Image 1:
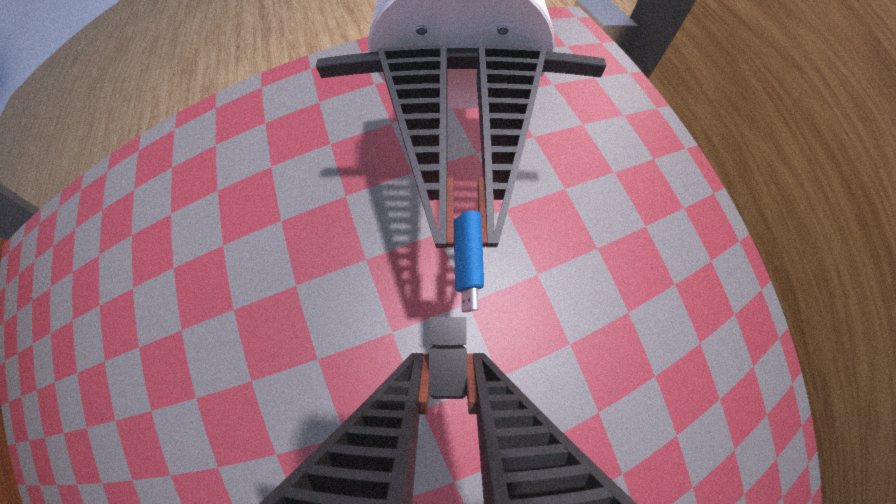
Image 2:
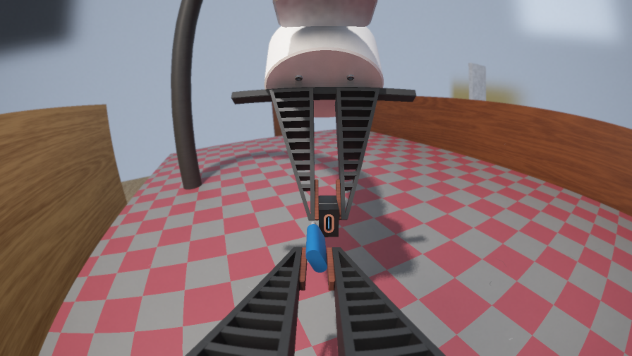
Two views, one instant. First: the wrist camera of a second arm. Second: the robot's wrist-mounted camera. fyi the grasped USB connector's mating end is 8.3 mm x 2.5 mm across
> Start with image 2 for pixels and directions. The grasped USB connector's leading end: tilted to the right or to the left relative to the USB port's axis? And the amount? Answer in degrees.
1 degree left
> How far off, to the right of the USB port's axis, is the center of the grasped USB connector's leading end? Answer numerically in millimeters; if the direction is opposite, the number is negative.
-7.0
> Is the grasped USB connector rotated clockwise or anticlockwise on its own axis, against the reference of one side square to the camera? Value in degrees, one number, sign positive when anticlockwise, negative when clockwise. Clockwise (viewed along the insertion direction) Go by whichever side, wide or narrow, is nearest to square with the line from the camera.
26
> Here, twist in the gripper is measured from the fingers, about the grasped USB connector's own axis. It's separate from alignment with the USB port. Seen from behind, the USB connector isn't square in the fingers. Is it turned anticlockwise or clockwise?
anticlockwise
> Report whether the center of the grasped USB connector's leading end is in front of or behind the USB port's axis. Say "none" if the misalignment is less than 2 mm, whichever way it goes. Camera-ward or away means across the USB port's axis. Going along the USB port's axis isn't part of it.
none
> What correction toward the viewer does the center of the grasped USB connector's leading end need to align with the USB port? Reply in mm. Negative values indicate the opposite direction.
0.8
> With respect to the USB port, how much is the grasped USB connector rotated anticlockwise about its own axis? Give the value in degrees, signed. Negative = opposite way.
26
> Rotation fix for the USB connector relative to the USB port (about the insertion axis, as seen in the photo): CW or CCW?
CW
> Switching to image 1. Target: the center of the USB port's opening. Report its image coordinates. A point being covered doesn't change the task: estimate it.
[448, 319]
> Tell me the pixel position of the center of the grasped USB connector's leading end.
[469, 311]
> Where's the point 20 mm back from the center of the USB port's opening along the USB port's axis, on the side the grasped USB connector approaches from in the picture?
[448, 257]
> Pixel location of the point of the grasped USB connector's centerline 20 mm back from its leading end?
[468, 250]
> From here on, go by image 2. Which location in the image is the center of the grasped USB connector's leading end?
[315, 227]
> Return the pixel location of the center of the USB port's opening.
[328, 223]
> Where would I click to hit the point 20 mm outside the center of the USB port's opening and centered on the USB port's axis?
[330, 242]
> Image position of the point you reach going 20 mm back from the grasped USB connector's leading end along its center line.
[316, 247]
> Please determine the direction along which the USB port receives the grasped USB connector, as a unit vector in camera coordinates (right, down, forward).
[0.01, -0.26, 0.96]
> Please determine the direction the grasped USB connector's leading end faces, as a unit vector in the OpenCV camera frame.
[-0.01, -0.27, 0.96]
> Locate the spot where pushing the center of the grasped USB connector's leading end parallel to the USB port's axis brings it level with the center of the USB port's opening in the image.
[316, 225]
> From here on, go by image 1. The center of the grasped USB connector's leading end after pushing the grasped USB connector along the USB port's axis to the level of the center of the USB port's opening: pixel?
[470, 319]
